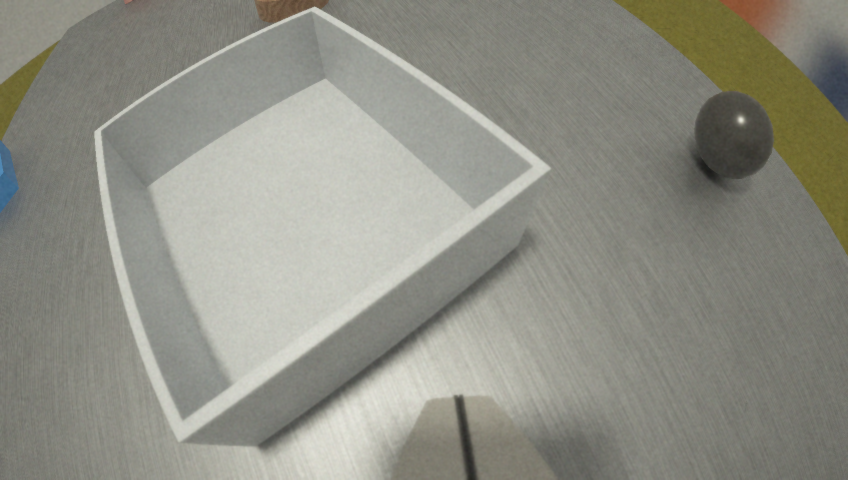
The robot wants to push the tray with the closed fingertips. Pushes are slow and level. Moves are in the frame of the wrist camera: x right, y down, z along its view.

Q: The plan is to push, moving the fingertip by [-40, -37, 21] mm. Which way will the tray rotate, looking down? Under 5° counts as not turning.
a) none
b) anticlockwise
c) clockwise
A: a

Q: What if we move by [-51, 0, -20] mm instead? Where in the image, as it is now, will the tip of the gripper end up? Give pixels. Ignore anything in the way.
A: [249, 431]

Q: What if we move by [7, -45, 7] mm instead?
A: [484, 242]

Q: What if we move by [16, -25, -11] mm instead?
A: [531, 325]

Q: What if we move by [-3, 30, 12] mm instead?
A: [442, 470]

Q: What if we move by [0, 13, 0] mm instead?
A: [456, 445]
